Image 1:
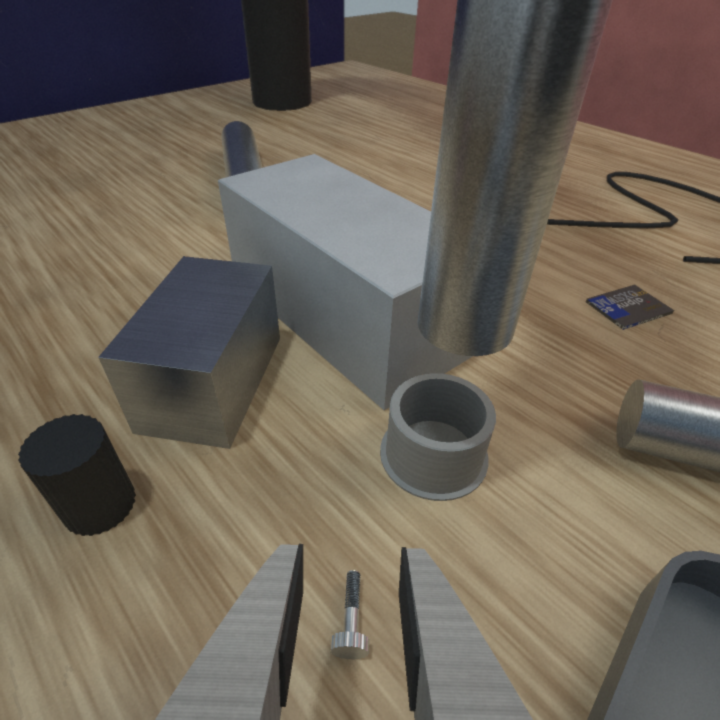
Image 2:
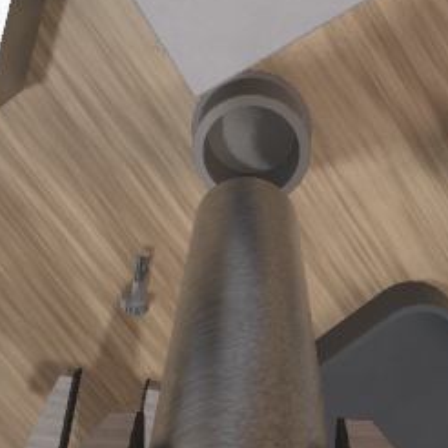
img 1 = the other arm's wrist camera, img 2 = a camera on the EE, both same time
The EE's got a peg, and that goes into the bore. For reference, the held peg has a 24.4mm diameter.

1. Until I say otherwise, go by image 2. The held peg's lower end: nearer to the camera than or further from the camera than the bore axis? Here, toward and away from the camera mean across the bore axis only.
further

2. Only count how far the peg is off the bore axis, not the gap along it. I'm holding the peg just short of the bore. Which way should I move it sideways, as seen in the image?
Right.

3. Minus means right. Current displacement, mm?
0.9 mm

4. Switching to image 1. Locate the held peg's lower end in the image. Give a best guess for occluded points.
(465, 325)

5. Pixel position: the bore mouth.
(442, 408)

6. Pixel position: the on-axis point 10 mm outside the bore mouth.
(447, 386)

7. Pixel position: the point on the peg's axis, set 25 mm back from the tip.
(483, 235)

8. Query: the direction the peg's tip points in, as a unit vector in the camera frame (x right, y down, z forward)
[-0.01, 0.73, 0.68]

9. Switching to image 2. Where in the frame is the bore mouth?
(251, 152)

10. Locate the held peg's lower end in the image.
(246, 225)

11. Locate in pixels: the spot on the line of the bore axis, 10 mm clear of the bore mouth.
(251, 164)

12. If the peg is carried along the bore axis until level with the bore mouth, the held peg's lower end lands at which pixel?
(247, 172)

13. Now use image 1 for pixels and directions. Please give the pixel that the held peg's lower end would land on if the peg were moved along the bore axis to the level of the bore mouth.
(444, 422)
